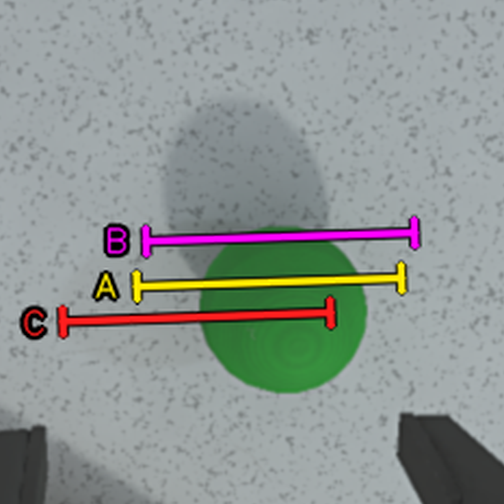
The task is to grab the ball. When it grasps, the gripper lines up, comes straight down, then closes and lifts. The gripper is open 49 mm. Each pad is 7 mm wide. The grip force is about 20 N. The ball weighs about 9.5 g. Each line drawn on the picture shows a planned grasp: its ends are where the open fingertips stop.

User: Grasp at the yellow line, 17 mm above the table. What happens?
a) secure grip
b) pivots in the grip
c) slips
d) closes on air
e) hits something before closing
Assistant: a
